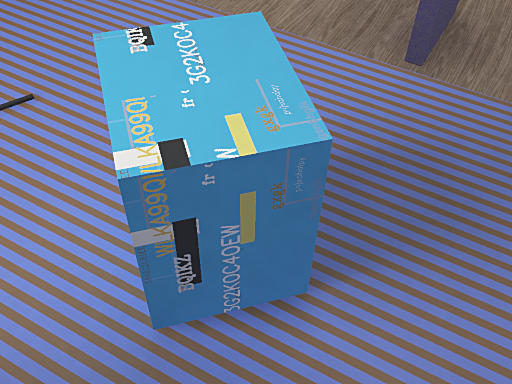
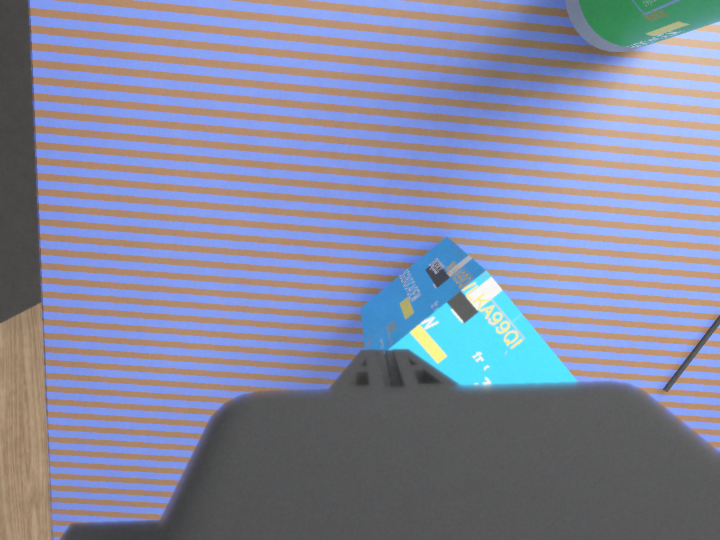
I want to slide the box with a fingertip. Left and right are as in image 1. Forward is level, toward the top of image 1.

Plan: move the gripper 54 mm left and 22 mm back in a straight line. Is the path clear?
Yes
